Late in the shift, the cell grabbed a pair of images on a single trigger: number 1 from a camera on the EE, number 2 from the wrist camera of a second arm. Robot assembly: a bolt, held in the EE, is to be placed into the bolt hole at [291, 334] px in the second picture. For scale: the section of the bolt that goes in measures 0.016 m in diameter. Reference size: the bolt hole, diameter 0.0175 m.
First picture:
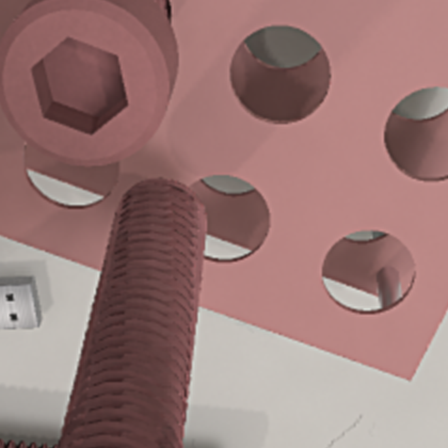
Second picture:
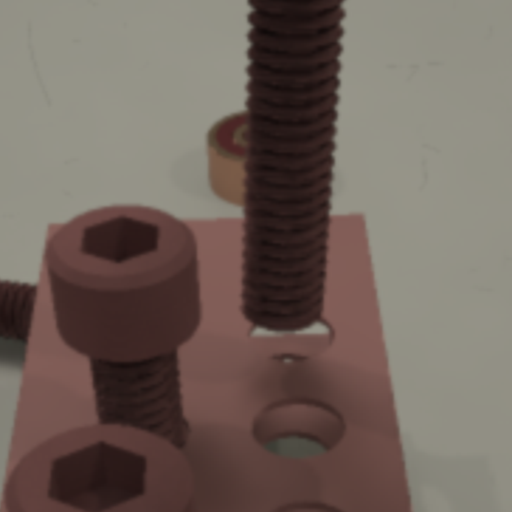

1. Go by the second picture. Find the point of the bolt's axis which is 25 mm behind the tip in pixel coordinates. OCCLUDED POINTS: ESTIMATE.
(287, 188)
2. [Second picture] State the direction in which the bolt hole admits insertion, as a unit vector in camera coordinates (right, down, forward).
[0.01, 0.72, 0.70]
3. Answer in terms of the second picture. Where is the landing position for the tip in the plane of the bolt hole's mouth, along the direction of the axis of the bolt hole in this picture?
(282, 368)
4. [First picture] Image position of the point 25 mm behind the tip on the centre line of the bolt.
(148, 291)
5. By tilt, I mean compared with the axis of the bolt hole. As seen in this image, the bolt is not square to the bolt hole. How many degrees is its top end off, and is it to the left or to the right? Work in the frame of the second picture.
3 degrees, to the right
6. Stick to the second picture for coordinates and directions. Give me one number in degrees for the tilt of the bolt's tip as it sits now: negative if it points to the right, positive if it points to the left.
+3°
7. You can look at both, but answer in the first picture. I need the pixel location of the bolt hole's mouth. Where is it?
(222, 219)
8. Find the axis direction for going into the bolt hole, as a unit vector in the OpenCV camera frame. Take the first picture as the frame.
[0.03, -0.48, 0.88]
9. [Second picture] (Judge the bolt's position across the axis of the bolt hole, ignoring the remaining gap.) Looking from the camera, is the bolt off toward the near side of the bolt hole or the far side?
Near side
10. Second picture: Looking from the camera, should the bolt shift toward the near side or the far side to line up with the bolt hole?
Far side
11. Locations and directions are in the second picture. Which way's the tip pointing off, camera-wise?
Toward the camera.
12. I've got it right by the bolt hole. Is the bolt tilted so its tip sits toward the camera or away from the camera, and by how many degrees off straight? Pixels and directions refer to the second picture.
Tip toward the camera, 3°
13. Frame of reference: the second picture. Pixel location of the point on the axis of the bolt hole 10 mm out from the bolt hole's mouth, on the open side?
(291, 292)
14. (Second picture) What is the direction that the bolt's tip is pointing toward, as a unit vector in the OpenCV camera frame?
[-0.04, 0.75, 0.66]
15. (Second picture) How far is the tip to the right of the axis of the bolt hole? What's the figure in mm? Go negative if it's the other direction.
-1.8
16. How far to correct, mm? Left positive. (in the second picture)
-1.8 mm
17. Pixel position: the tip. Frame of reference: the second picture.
(282, 311)
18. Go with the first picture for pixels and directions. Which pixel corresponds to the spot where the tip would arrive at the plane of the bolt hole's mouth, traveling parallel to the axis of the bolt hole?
(169, 188)
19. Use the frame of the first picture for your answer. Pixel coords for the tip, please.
(161, 217)
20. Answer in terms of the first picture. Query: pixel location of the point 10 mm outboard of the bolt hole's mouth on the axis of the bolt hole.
(218, 242)
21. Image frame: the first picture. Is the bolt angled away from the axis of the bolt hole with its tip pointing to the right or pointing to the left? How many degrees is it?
2° left
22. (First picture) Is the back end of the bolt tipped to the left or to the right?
right
